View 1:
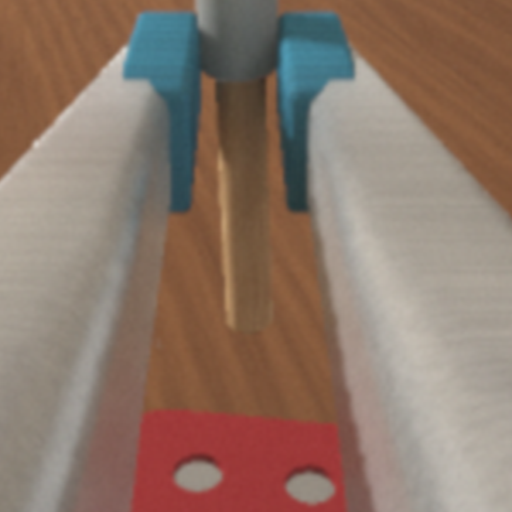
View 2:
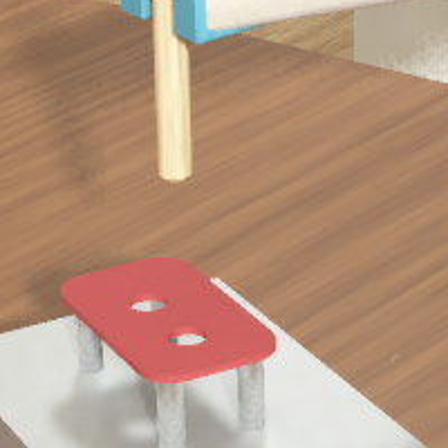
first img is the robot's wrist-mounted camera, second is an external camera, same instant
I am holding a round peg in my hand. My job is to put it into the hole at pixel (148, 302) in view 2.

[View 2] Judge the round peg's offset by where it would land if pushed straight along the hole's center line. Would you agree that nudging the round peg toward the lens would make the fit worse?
Yes
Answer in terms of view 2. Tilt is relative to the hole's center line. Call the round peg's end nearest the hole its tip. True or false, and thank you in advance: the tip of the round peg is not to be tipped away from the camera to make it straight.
True
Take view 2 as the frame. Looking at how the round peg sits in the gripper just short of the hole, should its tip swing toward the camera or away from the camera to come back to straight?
Its tip should swing 2° toward the camera.
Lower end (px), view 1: [249, 325]
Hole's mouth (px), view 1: [310, 483]
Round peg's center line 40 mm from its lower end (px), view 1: [238, 41]
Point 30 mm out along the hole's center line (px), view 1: [316, 307]
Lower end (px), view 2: [175, 177]
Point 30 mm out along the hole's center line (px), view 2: [140, 157]
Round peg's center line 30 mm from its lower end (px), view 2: [170, 22]
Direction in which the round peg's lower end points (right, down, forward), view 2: [0.07, 0.85, 0.52]
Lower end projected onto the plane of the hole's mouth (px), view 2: [181, 316]
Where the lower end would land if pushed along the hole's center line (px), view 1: [249, 492]
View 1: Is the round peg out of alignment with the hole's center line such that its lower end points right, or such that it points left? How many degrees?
Right, 2°
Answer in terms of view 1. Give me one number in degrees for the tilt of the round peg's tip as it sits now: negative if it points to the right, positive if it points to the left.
-2°
